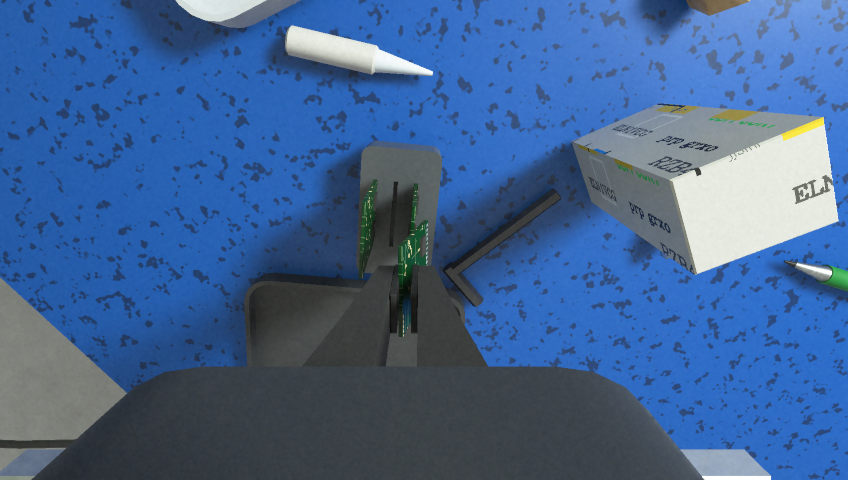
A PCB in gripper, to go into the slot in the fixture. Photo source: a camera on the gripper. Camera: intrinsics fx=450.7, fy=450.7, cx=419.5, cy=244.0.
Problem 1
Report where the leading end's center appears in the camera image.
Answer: (425, 255)
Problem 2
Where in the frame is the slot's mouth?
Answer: (393, 214)
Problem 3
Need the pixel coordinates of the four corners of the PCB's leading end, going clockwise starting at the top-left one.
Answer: (424, 219), (428, 219), (427, 291), (423, 290)
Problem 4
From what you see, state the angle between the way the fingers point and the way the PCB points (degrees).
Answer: 11°
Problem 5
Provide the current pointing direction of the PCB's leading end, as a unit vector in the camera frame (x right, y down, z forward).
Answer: [0.19, -0.24, 0.95]
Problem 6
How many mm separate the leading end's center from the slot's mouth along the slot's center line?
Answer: 25.6 mm
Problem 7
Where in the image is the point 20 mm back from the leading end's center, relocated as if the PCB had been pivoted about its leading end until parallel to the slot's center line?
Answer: (426, 274)
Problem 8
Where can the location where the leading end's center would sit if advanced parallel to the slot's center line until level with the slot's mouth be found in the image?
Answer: (425, 236)
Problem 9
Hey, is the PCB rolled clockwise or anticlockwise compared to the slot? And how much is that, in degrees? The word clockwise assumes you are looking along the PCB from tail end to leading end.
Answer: anticlockwise, 5°
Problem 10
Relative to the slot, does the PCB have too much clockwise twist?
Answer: No.
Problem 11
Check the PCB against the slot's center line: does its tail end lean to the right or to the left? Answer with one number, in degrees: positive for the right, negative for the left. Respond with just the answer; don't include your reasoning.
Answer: -11
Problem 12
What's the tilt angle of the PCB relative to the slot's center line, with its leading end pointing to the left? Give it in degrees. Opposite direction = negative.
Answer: -11
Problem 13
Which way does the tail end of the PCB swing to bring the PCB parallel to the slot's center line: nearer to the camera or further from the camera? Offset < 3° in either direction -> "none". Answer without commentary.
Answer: further
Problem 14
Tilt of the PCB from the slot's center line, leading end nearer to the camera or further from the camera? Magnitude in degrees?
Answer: further, 5°
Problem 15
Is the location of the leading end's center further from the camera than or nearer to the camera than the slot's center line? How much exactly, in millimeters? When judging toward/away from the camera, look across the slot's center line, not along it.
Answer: further, 9.3 mm
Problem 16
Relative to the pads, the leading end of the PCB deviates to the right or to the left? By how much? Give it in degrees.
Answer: right, 11°
